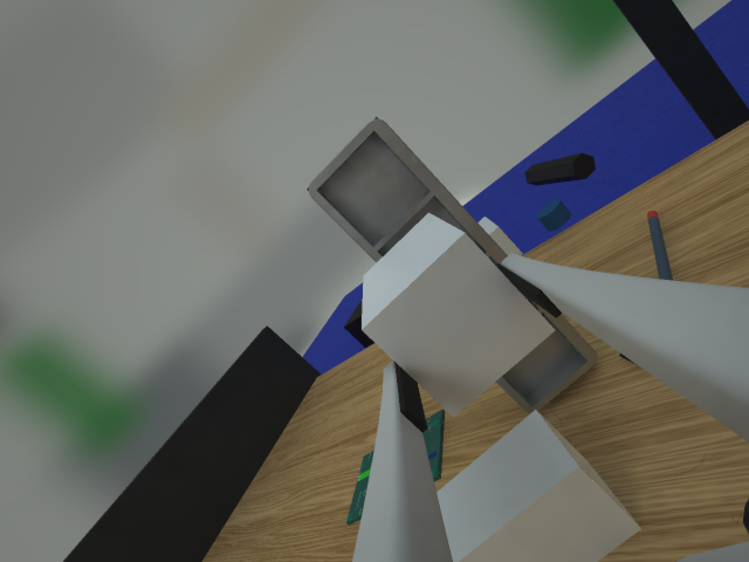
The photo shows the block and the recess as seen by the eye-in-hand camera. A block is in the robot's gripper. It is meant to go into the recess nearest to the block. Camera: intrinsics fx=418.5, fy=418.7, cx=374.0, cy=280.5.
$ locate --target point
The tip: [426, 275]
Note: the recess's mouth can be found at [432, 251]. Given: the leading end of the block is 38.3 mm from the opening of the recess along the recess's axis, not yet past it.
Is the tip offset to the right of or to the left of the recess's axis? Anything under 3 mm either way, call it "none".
Left
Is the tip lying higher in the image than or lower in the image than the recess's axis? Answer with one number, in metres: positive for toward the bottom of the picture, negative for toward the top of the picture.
+0.0062
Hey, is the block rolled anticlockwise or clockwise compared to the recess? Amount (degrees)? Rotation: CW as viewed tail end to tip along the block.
0°
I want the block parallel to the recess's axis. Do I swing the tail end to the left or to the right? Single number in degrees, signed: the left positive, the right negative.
0
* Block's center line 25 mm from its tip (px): [433, 288]
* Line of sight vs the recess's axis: 13°
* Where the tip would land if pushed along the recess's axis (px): [417, 261]
